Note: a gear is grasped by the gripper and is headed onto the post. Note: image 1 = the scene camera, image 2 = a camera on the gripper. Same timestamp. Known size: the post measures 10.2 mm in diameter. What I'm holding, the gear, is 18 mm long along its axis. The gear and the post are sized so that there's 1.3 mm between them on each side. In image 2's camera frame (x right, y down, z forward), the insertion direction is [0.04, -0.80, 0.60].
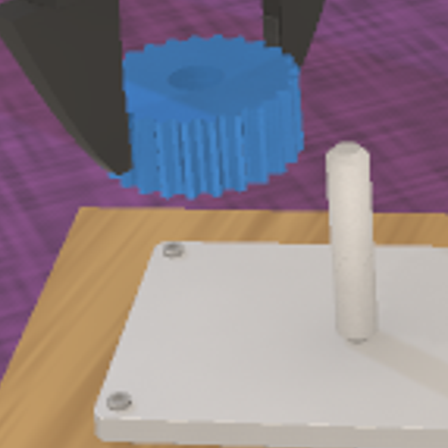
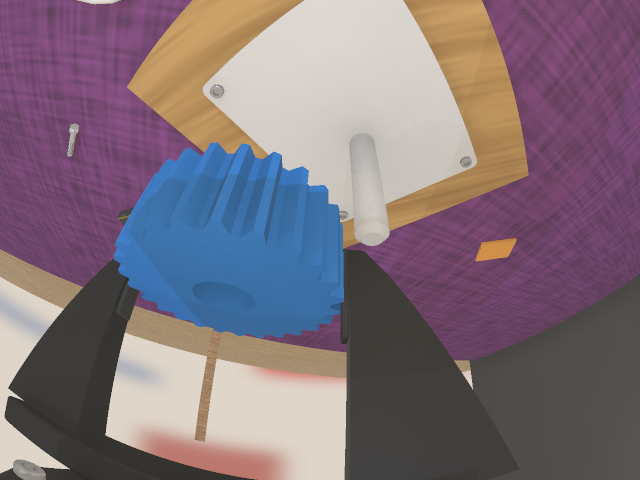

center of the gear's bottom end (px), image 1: (202, 149)
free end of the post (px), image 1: (346, 148)
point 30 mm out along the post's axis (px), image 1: (340, 31)
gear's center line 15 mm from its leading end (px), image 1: (197, 89)
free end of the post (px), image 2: (372, 239)
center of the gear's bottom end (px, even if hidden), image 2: (240, 228)
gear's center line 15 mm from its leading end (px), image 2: (226, 285)
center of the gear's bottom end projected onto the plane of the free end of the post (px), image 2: (248, 200)
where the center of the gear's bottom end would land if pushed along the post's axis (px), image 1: (205, 184)
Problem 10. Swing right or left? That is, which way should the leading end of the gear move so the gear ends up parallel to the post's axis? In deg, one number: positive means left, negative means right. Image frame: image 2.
0
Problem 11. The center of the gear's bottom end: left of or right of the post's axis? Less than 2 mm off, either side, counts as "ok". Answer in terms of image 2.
left
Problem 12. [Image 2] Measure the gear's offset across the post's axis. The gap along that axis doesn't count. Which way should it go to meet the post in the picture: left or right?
Right
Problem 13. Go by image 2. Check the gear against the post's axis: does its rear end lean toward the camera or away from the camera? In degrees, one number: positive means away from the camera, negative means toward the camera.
-1
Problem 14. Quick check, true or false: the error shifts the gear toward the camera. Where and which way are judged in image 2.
True
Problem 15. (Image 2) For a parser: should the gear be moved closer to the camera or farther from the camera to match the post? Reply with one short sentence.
It should be moved farther from the camera.
